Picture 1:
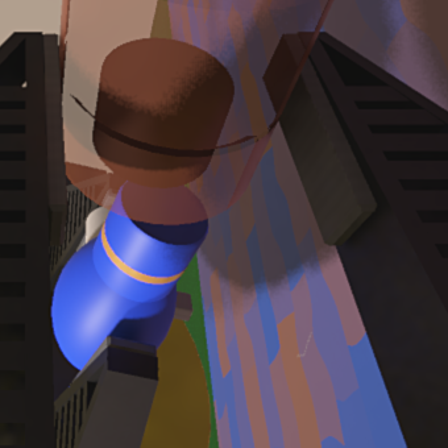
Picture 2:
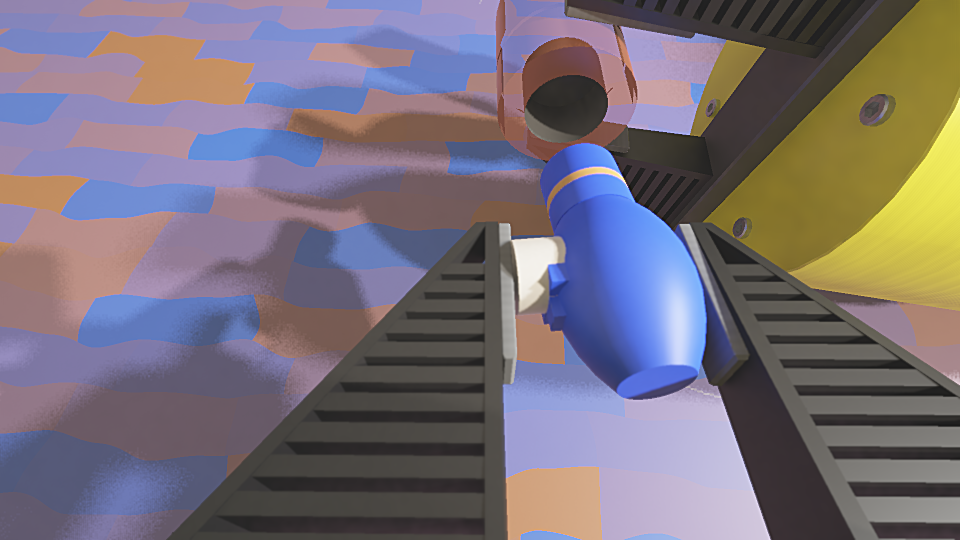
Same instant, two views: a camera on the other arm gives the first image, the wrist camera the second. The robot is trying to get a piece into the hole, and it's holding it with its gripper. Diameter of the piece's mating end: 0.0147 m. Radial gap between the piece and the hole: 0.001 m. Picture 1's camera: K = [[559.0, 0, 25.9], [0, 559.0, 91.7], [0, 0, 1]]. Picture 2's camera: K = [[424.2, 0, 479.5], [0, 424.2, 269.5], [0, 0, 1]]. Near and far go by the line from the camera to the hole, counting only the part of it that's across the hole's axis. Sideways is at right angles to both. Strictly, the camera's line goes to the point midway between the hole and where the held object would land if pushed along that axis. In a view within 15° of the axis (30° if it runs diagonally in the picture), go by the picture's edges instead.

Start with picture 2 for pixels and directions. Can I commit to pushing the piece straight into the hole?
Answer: Not yet. Swing the piece's tail end 8° to the left and 8° further from the camera, pivoting on its tip. Move the piece 4.4 mm nearer to the camera. Then push it straight in.
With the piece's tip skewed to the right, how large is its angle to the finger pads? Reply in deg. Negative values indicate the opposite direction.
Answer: -6
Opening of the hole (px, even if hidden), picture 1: (151, 140)
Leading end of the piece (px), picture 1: (164, 207)
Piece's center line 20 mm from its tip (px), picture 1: (124, 279)
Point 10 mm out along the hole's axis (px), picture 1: (140, 184)
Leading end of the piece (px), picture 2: (576, 174)
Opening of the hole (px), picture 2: (565, 111)
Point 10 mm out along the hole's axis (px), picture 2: (570, 147)
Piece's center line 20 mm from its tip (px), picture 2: (605, 248)
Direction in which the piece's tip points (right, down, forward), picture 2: [-0.09, -0.76, 0.64]
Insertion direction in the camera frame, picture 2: [0.01, -0.87, 0.50]
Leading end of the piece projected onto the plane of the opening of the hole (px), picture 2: (569, 127)
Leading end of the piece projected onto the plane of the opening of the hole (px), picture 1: (181, 151)
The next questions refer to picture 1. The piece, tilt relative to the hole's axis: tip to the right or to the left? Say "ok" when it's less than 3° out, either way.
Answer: Right
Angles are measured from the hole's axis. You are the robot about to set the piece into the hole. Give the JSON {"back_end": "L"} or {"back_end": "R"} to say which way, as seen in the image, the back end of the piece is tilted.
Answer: {"back_end": "L"}
